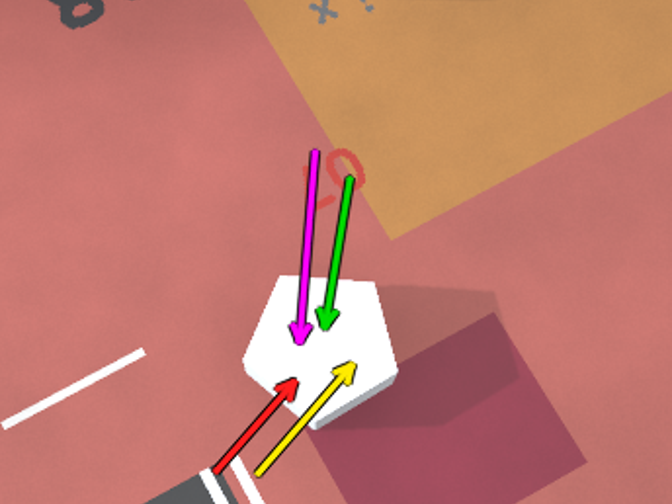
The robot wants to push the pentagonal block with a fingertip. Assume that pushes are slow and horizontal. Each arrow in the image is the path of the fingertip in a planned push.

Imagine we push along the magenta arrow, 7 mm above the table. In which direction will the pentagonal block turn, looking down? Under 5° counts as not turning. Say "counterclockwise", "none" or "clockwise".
counterclockwise
